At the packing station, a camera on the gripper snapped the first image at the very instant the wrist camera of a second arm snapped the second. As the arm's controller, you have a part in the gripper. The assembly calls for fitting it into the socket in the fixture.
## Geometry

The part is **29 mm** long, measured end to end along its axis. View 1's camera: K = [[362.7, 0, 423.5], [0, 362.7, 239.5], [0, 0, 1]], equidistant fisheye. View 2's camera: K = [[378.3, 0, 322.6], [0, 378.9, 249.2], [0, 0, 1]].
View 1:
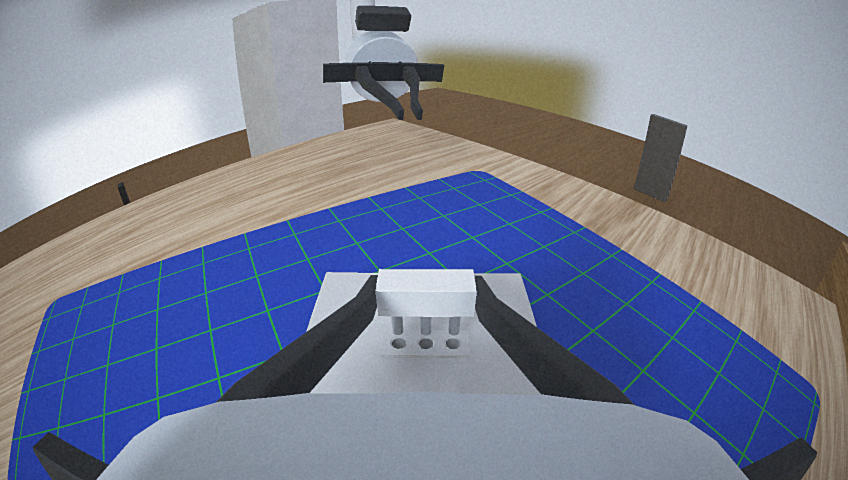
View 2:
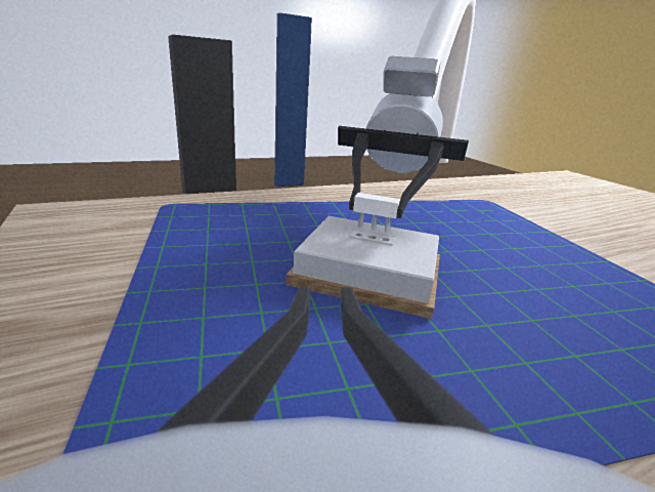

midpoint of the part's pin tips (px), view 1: [425, 331]
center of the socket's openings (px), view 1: [425, 342]
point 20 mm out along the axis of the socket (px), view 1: [426, 310]
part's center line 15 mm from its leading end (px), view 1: [426, 306]
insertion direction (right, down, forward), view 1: [0.00, 0.83, 0.55]
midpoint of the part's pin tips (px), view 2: [373, 229]
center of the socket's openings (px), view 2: [372, 236]
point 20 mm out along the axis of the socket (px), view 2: [375, 215]
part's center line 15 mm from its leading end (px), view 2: [375, 213]
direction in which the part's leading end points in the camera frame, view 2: [-0.07, 0.90, 0.43]
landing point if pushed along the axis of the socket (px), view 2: [372, 236]
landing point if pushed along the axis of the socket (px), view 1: [425, 342]
